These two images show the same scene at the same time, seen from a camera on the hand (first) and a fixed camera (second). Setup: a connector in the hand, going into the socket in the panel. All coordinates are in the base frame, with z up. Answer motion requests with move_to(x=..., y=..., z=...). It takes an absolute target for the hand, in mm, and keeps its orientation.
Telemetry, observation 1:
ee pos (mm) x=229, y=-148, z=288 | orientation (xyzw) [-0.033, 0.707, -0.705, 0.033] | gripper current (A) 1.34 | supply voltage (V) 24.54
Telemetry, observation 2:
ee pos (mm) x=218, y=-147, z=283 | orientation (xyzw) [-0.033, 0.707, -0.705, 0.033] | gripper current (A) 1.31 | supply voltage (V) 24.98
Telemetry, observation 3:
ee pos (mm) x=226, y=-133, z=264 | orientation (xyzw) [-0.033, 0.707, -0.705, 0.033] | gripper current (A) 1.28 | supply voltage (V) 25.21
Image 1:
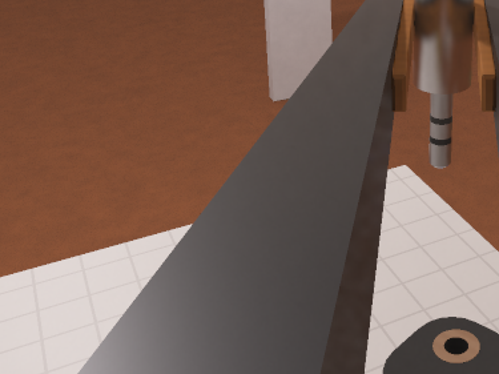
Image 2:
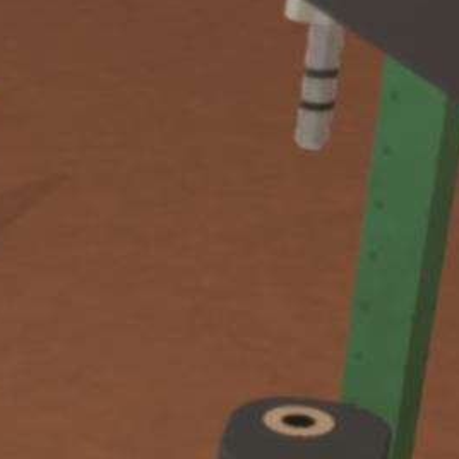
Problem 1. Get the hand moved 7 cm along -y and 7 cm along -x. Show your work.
Now at x=226, y=-133, z=264
Move by x=-70, y=-70, z=0
x: 226 - 70 = 156
y: -133 - 70 = -203
z: 264 + 0 = 264
=> move_to(x=156, y=-203, z=264)
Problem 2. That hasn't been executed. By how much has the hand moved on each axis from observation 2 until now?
x=8, y=14, z=-19
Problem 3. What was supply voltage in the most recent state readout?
25.21 V
